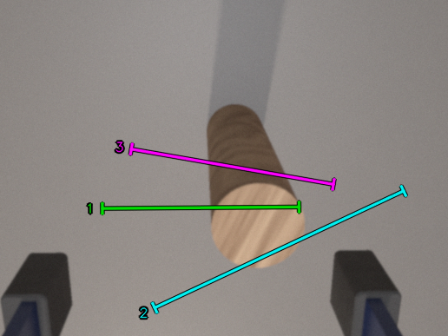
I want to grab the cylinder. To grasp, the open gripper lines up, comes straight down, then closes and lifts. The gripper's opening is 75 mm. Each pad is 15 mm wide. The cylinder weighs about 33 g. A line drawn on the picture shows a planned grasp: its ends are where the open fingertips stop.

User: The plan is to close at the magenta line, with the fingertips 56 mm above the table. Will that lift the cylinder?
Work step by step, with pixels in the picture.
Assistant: Open fingertips: (131, 149) and (333, 184)
Way in: clear.
The fingers overlap it by 43 mm from their tips.
Width at the pads: 27 mm
Once gripped, the pads press on it head-on.
Weight: about 33 g
Center of mass: (243, 167), 2 mm horizontally from the middle of where it's gripped
The pads can hold that.
Answer: Yes
